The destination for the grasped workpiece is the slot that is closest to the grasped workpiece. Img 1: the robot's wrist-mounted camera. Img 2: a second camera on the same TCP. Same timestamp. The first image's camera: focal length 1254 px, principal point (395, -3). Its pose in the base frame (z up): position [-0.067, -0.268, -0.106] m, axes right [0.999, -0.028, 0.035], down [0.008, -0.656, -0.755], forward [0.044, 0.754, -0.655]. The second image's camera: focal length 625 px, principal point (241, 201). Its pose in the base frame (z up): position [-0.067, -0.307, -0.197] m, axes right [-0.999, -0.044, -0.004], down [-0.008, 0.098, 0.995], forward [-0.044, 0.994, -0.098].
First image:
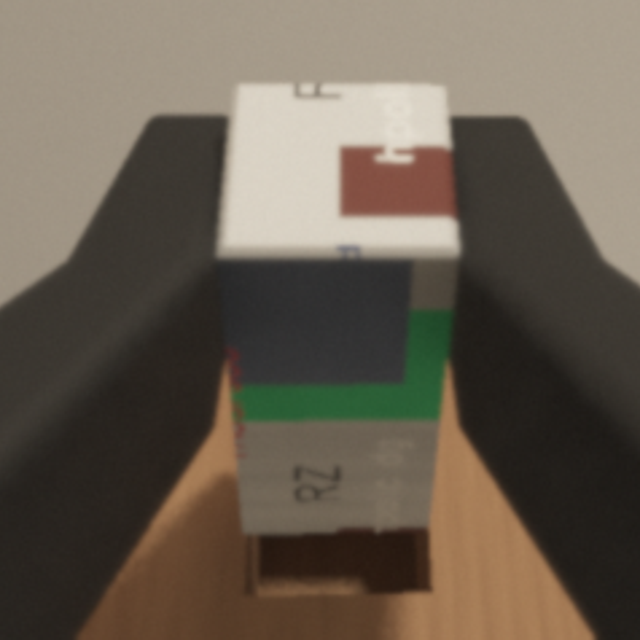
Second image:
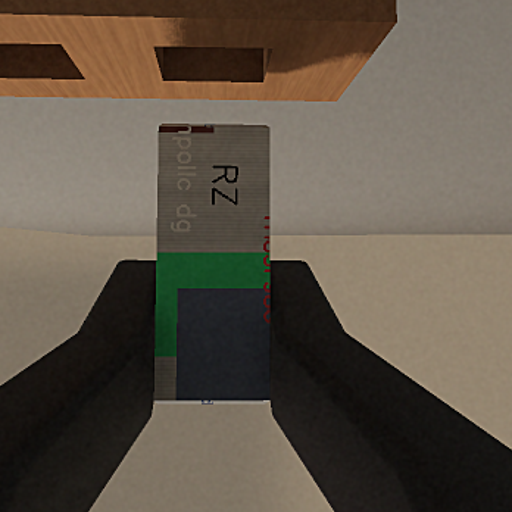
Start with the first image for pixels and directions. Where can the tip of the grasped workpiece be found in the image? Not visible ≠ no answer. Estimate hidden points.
(336, 449)
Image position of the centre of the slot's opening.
(338, 503)
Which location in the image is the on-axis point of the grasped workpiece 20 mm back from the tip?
(337, 327)
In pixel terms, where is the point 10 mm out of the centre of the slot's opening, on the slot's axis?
(339, 452)
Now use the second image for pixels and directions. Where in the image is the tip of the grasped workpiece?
(214, 134)
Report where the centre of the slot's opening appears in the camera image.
(213, 65)
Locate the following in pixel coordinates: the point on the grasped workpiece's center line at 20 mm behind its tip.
(213, 257)
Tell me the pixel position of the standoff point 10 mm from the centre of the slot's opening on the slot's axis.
(212, 124)
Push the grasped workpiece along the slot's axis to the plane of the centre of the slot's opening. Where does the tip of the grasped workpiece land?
(214, 64)
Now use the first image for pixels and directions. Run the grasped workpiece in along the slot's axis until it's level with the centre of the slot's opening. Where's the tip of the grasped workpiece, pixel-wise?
(336, 509)
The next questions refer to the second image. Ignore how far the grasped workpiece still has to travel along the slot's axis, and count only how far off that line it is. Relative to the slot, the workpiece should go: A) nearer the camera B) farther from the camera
B
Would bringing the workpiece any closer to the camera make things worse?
Yes
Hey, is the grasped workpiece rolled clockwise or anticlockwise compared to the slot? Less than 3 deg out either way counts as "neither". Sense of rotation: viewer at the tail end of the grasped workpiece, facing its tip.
neither
